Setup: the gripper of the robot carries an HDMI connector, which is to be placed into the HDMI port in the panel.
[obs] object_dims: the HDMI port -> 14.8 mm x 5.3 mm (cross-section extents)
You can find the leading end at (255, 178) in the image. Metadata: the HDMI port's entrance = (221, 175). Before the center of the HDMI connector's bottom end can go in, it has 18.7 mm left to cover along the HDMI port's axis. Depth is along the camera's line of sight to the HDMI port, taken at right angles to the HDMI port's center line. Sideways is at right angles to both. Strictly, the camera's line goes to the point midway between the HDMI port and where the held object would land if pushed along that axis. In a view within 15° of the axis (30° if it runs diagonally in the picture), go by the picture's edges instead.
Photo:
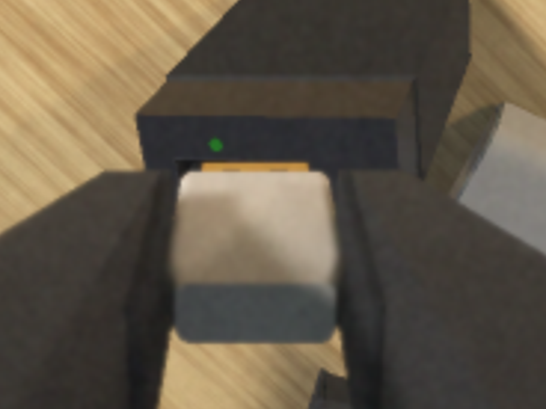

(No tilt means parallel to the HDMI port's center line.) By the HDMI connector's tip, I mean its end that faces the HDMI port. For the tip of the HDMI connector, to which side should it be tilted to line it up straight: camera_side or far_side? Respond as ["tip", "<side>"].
["tip", "camera_side"]
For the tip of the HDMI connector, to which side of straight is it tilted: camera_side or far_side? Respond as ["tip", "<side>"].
["tip", "far_side"]
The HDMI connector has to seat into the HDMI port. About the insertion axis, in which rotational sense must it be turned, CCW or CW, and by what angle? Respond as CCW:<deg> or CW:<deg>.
CCW:6
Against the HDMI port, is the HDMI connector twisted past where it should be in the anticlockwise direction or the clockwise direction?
clockwise
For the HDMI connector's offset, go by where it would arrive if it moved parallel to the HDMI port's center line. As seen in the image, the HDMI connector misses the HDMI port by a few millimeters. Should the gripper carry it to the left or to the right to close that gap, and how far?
To the left, 4.3 mm
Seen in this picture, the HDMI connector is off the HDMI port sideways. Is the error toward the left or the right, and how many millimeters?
Toward the right, 4.3 mm
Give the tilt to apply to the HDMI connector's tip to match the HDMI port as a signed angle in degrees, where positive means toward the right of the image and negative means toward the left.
+9°
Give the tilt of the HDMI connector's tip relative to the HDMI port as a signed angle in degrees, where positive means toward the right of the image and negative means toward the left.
-9°
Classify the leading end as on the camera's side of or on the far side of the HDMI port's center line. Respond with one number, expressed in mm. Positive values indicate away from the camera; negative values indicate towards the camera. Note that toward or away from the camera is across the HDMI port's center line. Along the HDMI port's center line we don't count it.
-15.2
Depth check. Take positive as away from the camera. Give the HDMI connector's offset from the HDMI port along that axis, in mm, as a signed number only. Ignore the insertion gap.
-15.2
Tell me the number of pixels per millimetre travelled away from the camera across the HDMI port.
5.3
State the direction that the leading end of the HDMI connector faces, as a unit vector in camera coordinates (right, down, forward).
[0.00, -0.34, 0.94]
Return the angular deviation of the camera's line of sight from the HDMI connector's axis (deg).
18°
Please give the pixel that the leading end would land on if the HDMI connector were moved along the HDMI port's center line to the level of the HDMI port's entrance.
(292, 121)
